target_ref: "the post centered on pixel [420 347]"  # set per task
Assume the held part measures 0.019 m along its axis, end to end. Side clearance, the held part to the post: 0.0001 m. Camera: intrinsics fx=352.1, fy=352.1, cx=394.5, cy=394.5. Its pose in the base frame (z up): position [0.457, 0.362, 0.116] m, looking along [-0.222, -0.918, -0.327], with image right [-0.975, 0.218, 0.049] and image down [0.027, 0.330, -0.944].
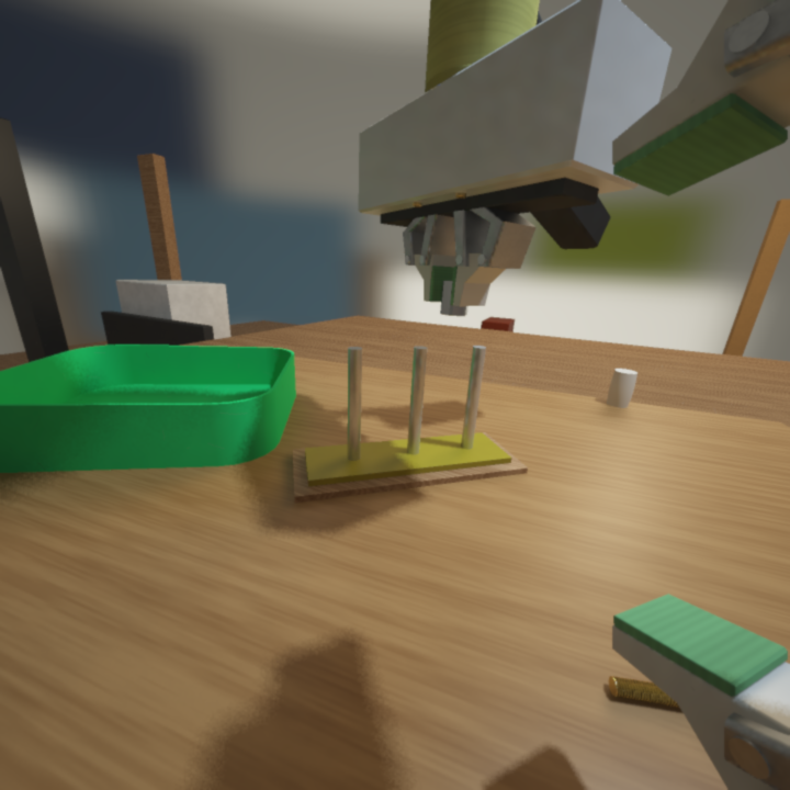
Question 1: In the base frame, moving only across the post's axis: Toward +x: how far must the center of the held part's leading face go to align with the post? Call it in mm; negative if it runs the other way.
19.9
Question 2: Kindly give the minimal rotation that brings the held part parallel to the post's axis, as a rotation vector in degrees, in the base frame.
[0, 0, 0]
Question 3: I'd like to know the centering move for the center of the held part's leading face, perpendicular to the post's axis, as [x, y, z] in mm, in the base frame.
[19.9, 3.9, 0.0]
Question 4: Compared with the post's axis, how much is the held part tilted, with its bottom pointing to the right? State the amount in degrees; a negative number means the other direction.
0.0
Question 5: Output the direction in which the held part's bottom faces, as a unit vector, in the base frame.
[0.00, 0.00, -1.00]
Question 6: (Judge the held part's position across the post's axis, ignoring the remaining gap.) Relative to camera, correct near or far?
Near
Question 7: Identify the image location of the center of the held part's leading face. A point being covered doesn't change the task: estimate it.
(453, 314)
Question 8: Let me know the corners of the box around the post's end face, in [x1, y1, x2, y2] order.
[413, 346, 427, 348]
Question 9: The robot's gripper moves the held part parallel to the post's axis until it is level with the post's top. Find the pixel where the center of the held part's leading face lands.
(450, 346)
